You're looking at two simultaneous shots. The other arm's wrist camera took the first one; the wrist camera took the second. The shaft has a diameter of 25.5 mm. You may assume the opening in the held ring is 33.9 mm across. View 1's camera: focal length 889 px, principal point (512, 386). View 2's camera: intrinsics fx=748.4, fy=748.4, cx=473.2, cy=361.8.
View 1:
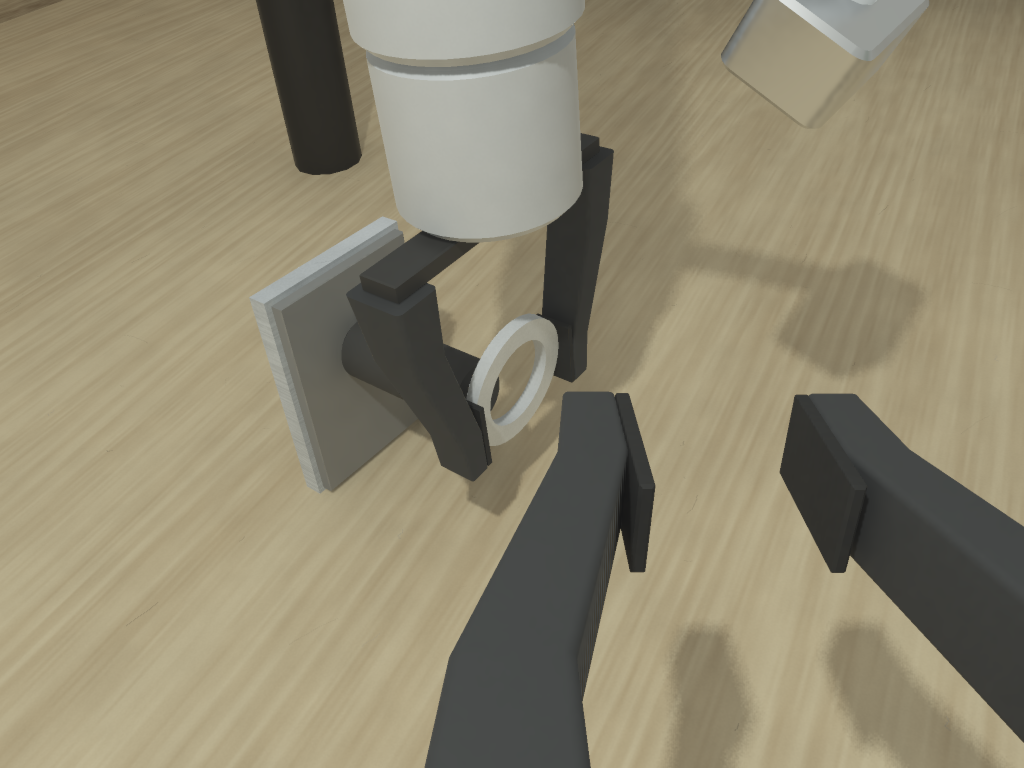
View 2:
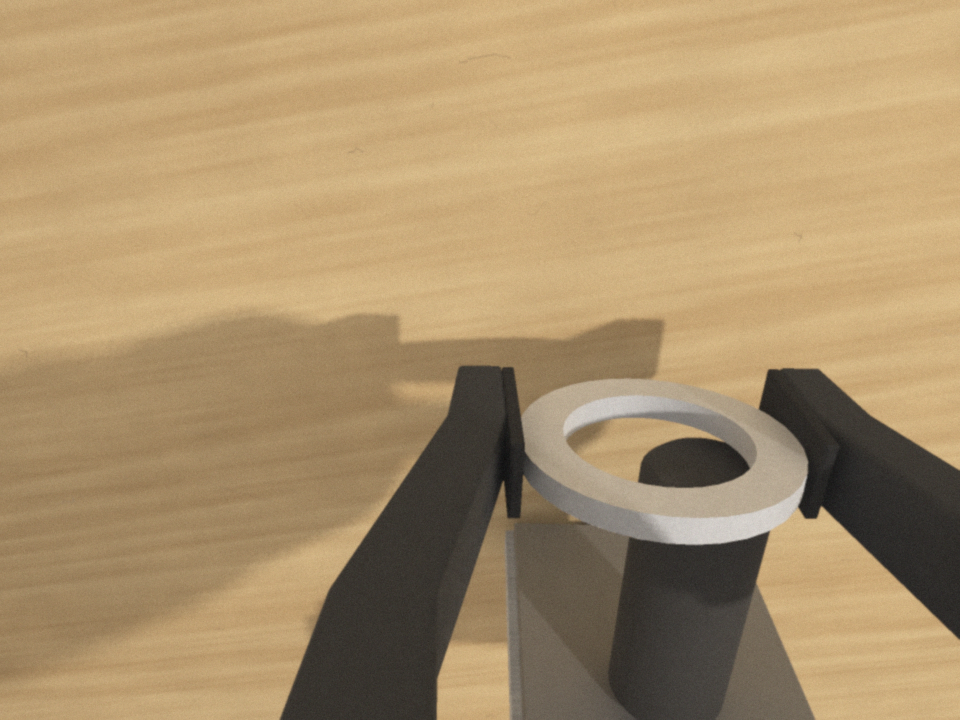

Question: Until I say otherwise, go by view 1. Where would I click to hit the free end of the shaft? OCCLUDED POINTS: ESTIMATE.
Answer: (481, 397)
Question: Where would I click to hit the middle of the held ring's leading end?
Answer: (507, 377)
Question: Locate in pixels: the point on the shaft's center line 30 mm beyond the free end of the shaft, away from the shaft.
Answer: (549, 426)
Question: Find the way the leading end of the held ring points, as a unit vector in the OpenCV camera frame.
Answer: [-0.80, -0.40, 0.45]
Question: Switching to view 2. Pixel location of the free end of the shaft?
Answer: (710, 469)
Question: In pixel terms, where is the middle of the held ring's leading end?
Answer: (654, 460)
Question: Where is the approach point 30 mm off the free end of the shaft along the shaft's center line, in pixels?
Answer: (740, 325)
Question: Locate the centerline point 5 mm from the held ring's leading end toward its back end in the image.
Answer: (657, 436)
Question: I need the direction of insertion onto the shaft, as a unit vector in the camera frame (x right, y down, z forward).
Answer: [-0.02, 0.88, 0.47]
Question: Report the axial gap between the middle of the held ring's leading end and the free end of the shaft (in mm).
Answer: 3.6
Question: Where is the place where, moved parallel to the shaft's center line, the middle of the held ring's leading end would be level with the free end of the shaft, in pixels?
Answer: (651, 476)
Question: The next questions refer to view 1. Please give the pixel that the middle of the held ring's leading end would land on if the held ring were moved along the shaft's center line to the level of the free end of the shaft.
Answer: (500, 374)
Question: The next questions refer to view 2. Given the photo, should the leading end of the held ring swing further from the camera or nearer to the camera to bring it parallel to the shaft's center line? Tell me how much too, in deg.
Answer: 5° further
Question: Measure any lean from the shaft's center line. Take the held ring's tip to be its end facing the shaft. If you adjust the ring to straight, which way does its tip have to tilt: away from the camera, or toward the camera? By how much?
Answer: Away from the camera, 5 degrees
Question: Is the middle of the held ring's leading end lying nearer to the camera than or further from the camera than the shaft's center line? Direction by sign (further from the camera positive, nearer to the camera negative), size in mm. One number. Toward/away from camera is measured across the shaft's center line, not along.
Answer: -6.3
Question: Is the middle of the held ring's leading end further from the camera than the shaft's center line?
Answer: no
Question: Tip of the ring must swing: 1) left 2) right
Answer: 1
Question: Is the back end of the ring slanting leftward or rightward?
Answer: It slants leftward.
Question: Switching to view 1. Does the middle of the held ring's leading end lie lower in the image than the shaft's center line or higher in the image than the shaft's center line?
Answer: higher
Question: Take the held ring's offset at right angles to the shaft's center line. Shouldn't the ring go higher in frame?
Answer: No
